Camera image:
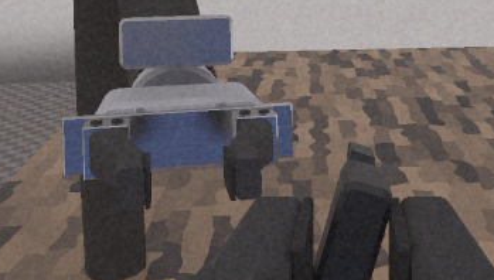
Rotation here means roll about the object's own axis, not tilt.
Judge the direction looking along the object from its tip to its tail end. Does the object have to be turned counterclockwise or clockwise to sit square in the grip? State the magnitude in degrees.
16° clockwise

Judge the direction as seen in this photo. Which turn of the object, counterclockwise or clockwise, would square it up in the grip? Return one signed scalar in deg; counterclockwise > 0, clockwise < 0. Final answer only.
16

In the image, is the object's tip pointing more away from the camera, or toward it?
Away

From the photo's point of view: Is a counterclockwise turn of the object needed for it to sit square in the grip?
Yes
